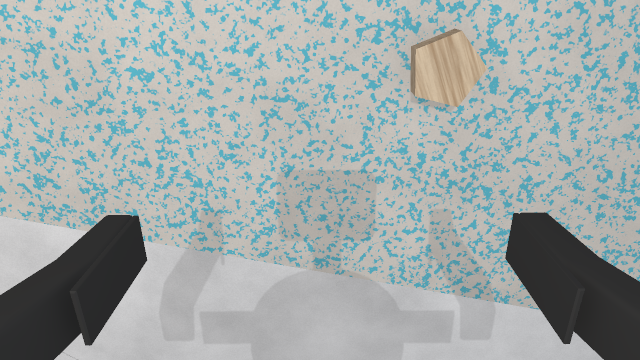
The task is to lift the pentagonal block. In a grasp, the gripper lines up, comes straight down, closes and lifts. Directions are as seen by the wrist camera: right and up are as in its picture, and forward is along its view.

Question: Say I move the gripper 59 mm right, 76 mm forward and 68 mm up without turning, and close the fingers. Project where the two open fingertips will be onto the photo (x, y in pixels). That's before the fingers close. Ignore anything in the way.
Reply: (333, 71) and (564, 68)

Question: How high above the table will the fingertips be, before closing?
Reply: 7 mm

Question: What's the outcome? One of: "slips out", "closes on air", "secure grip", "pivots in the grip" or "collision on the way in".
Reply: secure grip

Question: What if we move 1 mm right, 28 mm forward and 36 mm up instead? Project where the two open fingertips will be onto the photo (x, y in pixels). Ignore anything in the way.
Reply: (177, 127) and (478, 125)

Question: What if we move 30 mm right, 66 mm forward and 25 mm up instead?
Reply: (268, 163) and (511, 161)
